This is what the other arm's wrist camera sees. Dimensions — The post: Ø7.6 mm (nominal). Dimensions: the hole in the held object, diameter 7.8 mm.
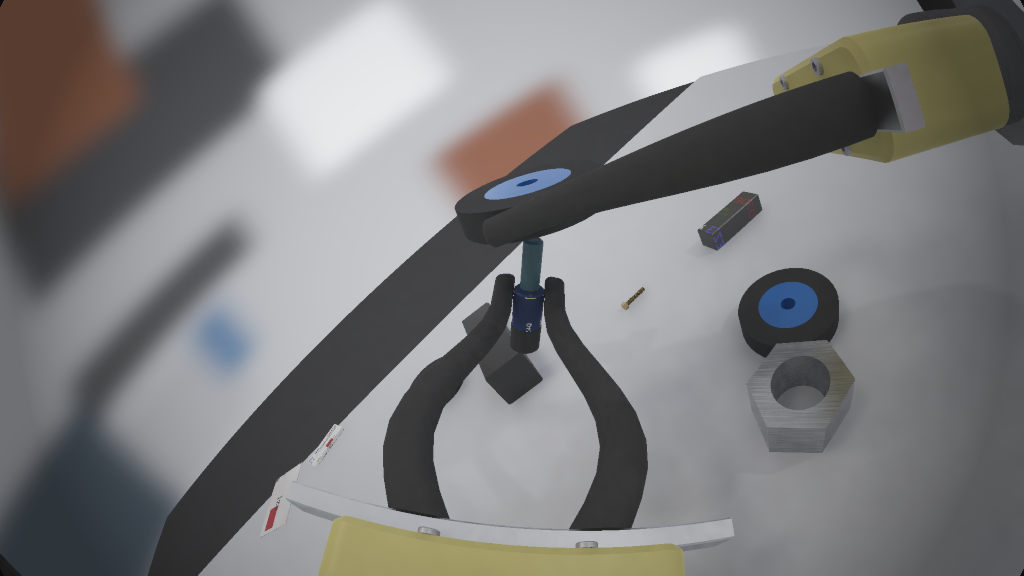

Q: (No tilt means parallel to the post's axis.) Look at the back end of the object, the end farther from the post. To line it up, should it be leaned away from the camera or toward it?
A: Away

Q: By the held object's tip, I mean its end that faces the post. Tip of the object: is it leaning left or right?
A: Right.
